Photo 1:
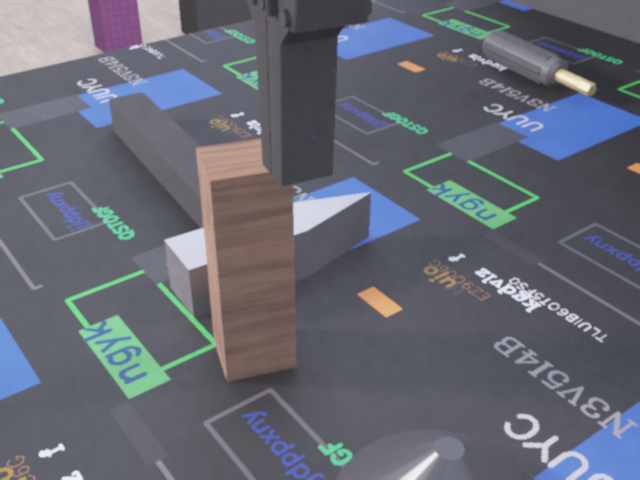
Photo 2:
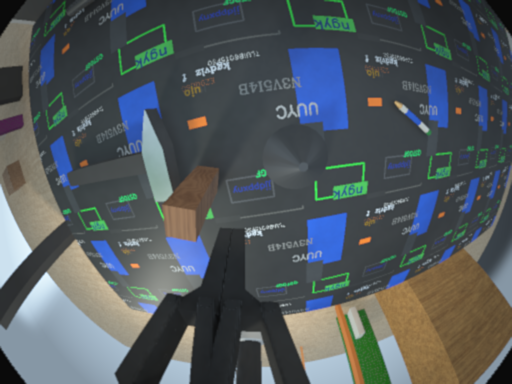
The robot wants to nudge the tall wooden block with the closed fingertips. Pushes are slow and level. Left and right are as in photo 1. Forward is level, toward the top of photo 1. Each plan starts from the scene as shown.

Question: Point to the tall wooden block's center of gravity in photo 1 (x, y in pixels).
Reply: (249, 264)

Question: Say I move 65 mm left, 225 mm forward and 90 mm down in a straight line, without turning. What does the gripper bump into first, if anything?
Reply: The tall wooden block

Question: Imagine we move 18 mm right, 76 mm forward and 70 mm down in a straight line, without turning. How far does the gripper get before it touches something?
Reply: About 36 mm

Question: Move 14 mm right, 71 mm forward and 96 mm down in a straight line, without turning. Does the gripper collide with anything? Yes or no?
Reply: Yes
